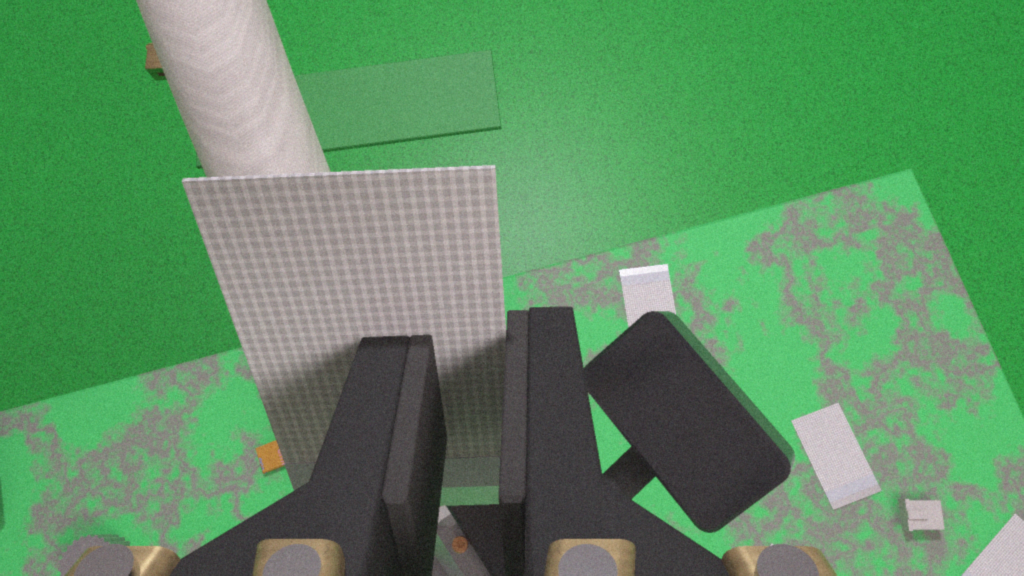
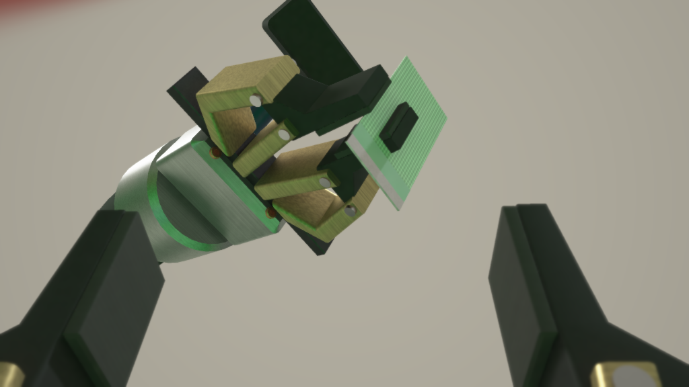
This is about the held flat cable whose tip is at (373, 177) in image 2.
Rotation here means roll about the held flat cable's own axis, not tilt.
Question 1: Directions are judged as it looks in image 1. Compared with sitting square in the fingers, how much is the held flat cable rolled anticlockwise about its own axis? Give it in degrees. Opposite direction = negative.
2
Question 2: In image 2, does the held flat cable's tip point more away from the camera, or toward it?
Toward
